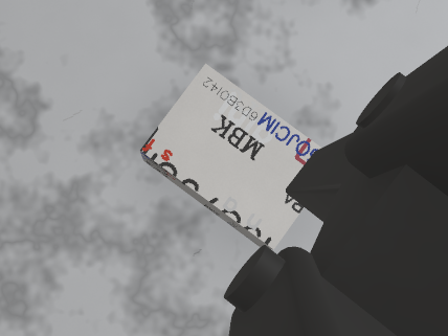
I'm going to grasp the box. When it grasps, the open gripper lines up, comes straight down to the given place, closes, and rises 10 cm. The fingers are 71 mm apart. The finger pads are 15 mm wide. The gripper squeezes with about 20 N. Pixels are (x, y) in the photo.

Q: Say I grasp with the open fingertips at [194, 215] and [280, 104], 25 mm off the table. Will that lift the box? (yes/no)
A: yes
